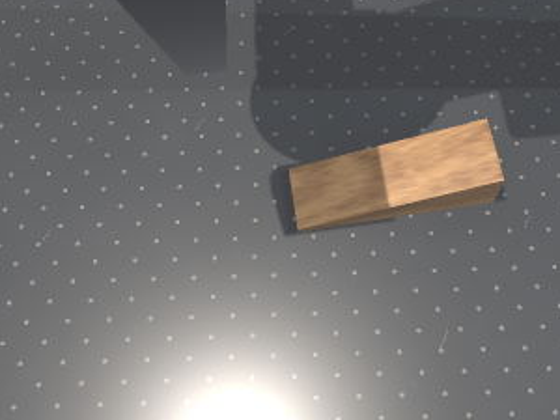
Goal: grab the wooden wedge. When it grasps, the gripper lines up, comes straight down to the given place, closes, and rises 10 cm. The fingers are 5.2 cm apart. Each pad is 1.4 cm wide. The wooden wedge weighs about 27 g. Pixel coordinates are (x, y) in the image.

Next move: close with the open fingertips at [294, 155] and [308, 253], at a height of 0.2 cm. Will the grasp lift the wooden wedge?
Yes
